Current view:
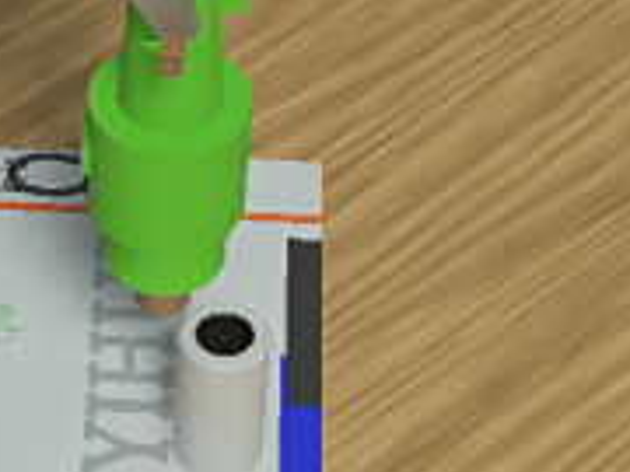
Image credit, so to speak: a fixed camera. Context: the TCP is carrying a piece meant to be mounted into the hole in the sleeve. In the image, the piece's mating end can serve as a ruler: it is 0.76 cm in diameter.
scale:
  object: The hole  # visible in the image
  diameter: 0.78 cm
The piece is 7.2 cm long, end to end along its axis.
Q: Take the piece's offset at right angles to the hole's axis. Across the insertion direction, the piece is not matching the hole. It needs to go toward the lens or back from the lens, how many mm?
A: Toward the lens, 4.8 mm.
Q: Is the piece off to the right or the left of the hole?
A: It's off to the left.
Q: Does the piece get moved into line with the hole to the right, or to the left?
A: right
